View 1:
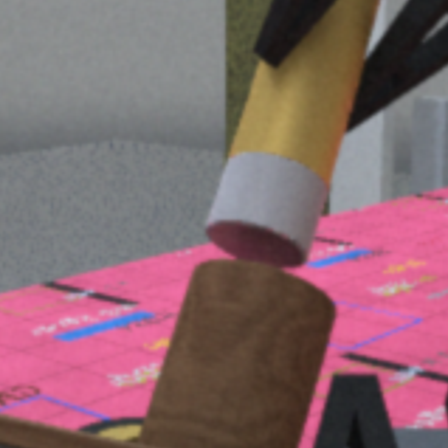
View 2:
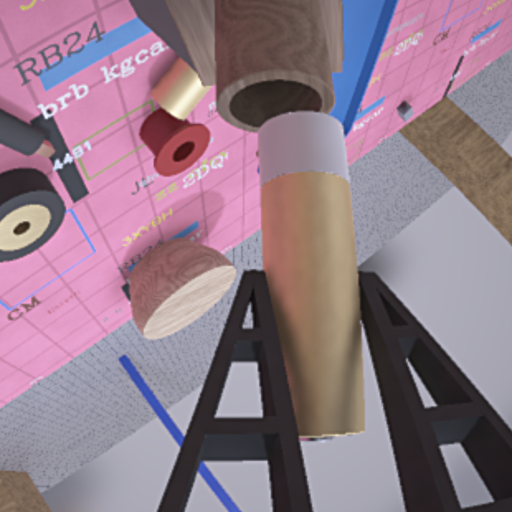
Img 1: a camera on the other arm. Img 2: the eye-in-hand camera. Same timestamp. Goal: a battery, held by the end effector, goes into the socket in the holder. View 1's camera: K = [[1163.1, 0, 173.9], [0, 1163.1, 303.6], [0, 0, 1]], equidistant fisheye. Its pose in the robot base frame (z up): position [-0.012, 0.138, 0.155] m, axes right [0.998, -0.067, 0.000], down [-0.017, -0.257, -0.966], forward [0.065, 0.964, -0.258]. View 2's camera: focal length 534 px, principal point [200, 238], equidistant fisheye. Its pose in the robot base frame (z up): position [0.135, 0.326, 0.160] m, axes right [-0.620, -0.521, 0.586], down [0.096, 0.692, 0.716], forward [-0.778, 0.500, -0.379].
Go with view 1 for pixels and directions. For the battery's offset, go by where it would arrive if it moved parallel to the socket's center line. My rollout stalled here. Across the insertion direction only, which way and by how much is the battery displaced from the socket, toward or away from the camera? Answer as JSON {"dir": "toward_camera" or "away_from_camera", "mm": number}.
{"dir": "toward_camera", "mm": 3.9}
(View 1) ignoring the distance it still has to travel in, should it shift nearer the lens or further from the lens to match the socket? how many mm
further from the lens, 3.9 mm
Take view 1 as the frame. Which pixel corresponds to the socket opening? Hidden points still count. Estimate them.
[265, 291]
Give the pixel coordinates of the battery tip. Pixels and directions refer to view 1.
[256, 246]
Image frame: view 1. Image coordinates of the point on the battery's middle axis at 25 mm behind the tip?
[289, 137]
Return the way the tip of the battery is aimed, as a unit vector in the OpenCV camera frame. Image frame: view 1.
[-0.30, 0.91, -0.30]
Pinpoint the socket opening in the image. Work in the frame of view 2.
[275, 106]
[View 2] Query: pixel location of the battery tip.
[300, 132]
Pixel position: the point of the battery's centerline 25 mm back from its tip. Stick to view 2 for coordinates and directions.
[307, 230]
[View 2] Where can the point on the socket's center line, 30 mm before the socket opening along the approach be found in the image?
[282, 220]
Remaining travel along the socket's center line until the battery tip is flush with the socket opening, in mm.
6.9 mm
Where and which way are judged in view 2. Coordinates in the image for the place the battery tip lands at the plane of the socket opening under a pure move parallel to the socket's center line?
[298, 108]
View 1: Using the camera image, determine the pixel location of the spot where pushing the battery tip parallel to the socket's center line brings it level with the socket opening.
[246, 278]
